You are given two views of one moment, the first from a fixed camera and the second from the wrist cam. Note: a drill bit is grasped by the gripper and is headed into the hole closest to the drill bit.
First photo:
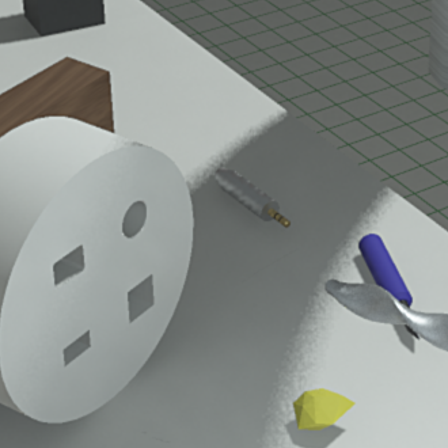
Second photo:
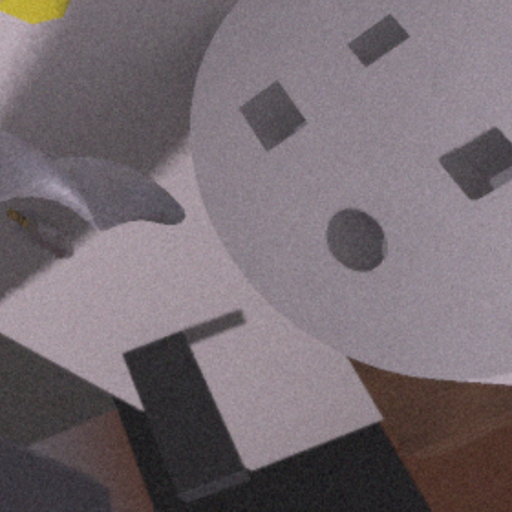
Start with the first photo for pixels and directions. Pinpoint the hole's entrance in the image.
(135, 219)
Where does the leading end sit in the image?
(332, 287)
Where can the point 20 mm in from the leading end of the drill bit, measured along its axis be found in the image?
(381, 306)
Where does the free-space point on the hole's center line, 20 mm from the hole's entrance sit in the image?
(178, 236)
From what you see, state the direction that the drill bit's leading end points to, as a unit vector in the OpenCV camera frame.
[-0.86, -0.30, 0.40]
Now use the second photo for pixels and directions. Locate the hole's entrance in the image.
(354, 239)
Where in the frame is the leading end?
(157, 207)
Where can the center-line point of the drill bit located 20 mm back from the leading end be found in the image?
(91, 191)
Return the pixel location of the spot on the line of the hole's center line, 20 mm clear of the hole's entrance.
(316, 229)
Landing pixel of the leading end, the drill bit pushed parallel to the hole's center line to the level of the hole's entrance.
(367, 257)
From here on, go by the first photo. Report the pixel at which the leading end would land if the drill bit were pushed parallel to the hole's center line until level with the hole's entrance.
(134, 209)
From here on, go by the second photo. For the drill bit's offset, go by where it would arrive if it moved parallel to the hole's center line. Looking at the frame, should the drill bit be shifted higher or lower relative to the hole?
Higher
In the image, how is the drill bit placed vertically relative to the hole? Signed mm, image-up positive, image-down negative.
-3.4 mm
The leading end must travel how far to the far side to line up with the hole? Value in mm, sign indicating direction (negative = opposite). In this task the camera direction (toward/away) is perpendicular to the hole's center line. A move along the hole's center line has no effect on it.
3.0
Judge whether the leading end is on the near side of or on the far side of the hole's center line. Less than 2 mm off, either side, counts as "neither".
near side
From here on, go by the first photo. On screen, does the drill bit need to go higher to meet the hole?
No
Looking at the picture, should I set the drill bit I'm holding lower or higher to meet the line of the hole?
lower
